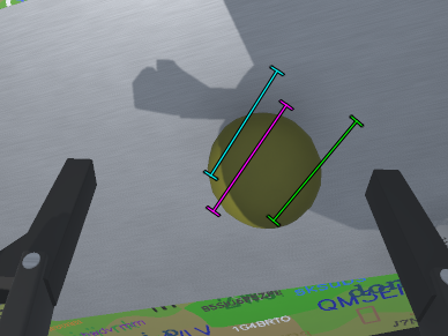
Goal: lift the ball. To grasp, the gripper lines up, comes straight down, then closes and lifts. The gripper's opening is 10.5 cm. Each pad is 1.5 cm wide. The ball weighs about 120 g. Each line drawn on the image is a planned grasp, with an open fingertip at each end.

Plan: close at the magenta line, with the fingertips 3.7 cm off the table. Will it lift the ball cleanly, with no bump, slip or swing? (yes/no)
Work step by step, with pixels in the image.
Open fingertips: (213, 211) and (286, 105)
Way in: clear.
The fingers overlap it by 3.5 cm from their tips.
Width at the pads: 7.1 cm
Once gripped, the pads press on it about 10° from head-on.
Weight: about 120 g
Center of mass: (263, 168), 1.3 cm horizontally from the middle of where it's gripped
The pads can hold that.
Answer: yes
